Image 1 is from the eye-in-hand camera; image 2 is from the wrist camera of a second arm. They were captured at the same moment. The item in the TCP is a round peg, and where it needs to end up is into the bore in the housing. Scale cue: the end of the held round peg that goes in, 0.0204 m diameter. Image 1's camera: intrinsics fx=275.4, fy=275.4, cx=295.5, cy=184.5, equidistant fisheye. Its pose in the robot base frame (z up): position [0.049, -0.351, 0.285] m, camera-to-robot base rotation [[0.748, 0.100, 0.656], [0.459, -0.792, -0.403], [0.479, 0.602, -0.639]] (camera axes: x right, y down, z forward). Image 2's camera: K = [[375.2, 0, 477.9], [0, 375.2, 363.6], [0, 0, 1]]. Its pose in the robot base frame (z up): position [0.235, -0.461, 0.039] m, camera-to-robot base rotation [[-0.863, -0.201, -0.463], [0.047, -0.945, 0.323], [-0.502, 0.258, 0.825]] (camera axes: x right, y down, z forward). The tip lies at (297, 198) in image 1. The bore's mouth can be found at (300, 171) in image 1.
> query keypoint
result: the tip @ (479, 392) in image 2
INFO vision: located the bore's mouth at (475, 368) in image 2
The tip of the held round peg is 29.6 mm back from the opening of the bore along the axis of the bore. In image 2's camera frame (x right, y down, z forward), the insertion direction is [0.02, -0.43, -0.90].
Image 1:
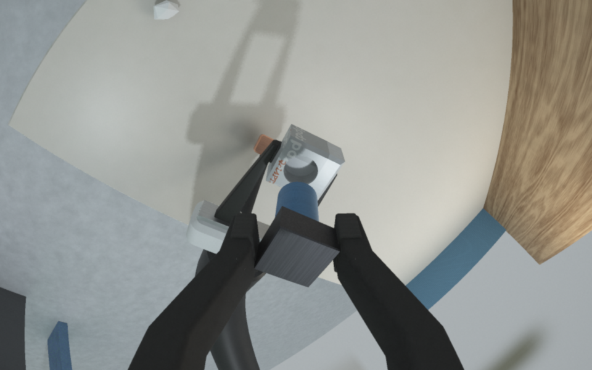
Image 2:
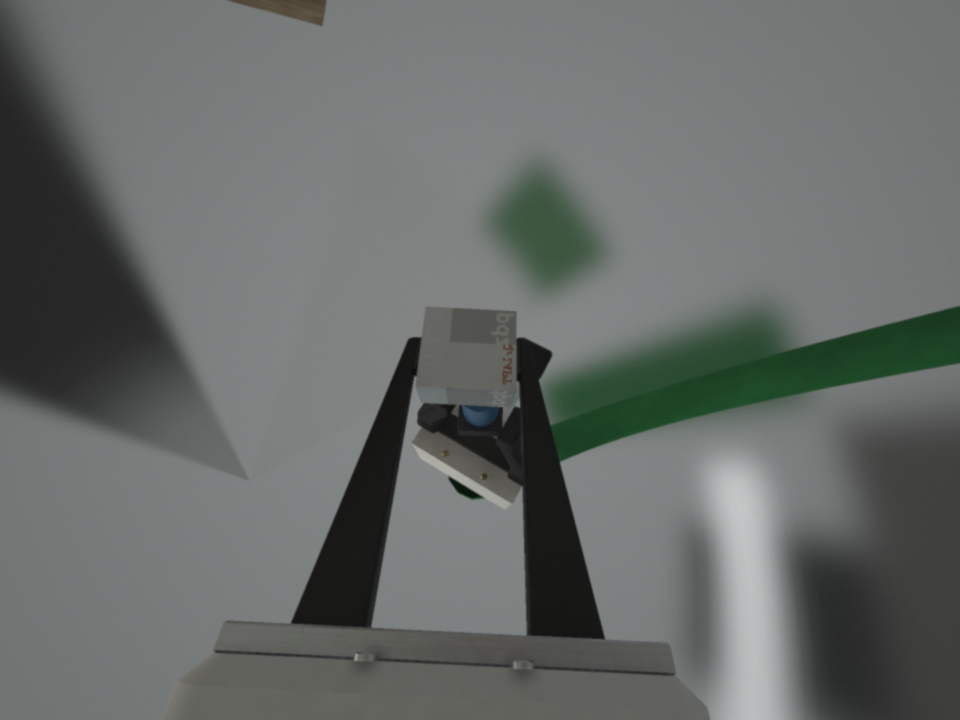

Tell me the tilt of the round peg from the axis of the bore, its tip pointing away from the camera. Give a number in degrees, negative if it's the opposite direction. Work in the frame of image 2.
-3
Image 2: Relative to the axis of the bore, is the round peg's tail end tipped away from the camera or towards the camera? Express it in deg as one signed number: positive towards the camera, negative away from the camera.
-3
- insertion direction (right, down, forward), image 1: [0.00, -0.57, 0.82]
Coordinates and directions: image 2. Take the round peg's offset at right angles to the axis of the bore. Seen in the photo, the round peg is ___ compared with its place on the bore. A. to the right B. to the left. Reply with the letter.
A
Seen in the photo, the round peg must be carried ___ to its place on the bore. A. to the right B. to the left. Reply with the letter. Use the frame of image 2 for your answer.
B
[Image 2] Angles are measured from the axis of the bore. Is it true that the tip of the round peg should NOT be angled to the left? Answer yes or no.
yes
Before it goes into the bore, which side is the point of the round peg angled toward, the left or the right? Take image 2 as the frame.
It's angled toward the left.
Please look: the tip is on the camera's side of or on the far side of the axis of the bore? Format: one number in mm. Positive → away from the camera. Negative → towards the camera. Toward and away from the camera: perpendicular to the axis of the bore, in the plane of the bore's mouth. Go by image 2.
0.5
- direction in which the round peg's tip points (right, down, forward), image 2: [-0.03, -0.39, -0.92]
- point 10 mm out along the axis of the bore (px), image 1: (301, 180)
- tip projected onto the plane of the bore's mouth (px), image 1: (297, 169)
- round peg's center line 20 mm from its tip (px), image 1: (296, 223)
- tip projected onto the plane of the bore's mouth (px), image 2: (481, 368)
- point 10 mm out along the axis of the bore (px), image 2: (474, 378)
